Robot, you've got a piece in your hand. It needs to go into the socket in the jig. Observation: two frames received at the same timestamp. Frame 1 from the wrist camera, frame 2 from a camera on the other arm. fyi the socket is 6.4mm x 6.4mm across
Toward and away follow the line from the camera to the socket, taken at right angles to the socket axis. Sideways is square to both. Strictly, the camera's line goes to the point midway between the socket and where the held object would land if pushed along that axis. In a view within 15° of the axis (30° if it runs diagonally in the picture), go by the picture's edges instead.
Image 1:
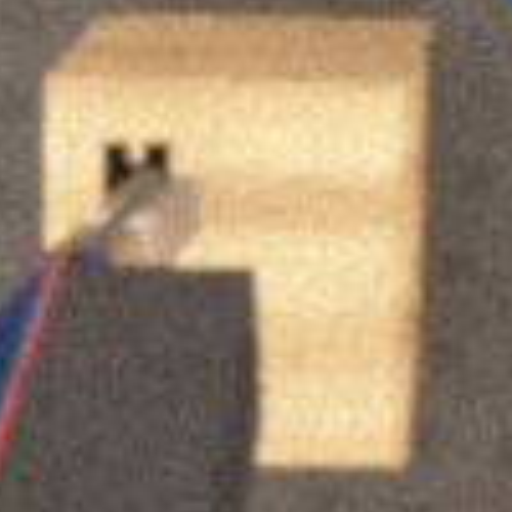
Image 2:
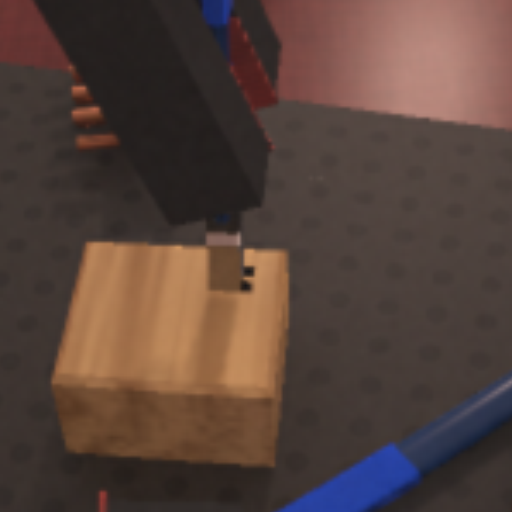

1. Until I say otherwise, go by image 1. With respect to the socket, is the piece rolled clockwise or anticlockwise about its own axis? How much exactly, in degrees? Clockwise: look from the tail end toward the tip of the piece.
0 degrees

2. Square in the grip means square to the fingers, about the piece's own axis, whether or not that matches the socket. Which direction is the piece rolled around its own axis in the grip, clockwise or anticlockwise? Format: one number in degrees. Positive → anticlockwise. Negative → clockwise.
0

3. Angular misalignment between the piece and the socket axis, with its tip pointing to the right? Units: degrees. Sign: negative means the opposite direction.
+10
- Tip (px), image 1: (170, 200)
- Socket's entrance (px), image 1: (136, 174)
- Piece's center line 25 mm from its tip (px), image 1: (37, 327)
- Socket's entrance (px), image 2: (236, 278)
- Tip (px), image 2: (226, 282)
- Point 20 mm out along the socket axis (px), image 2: (231, 198)
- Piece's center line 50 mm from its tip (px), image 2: (217, 21)
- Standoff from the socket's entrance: 3 mm
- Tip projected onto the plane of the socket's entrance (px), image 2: (227, 293)
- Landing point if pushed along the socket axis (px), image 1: (177, 187)

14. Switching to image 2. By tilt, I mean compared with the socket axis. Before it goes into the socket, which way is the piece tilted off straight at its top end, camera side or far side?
Far side
